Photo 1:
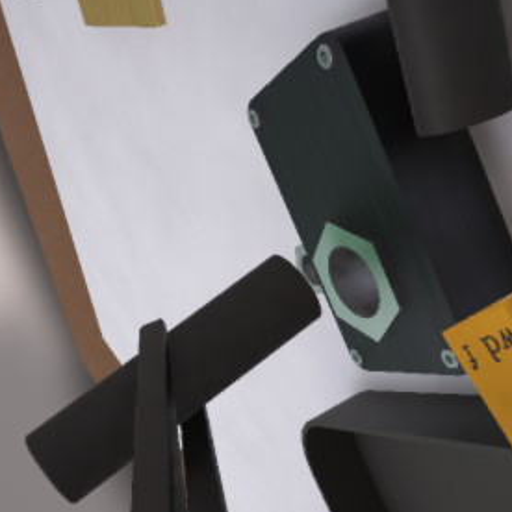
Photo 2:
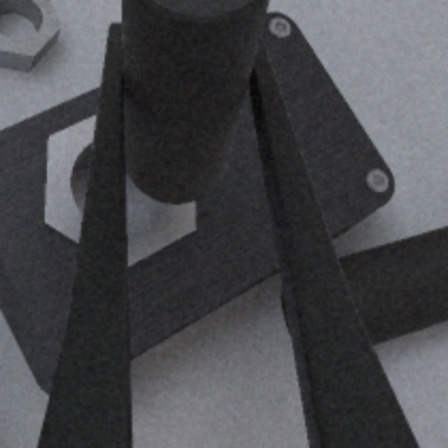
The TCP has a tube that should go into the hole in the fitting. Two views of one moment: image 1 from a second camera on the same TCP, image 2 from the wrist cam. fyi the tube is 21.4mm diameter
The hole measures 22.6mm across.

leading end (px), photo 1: (295, 286)
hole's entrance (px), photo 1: (352, 282)
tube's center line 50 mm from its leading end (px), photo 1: (147, 397)
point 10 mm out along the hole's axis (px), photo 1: (324, 297)
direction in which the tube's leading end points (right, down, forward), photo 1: [0.79, -0.59, 0.16]
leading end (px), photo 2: (176, 153)
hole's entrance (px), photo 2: (122, 183)
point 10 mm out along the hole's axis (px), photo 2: (132, 168)
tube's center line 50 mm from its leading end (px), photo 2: (188, 49)
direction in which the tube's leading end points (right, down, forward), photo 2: [-0.07, 0.47, 0.88]
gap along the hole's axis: 19 mm
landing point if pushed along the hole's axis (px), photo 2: (154, 182)
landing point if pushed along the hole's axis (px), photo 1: (349, 260)

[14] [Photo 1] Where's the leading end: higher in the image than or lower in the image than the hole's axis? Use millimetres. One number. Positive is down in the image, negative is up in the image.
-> -6

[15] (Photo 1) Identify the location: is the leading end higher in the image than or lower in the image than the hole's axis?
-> higher

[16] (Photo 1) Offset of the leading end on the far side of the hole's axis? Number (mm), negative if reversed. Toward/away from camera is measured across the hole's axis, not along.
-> -4

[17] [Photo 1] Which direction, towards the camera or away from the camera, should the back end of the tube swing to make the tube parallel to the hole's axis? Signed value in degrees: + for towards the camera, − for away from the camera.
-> +7

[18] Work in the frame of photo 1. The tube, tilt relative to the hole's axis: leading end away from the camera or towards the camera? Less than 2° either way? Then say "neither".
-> towards

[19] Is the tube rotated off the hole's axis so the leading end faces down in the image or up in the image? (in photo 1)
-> up
